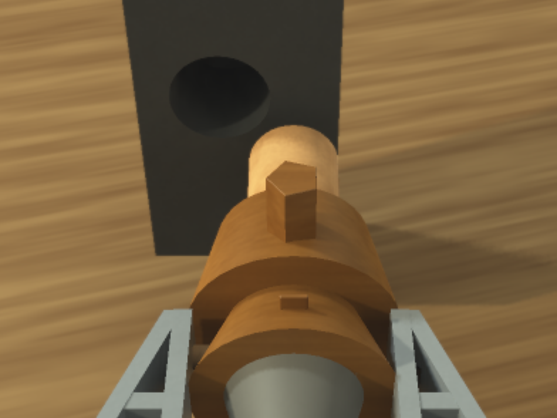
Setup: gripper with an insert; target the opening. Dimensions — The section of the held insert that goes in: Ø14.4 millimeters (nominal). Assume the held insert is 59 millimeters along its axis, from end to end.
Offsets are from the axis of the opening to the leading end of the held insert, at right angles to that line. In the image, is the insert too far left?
No
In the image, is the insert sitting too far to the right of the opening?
Yes
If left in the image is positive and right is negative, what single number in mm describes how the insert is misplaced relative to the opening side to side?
-12.3 mm
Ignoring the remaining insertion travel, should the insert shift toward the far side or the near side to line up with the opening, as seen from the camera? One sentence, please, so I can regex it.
It should shift toward the near side.
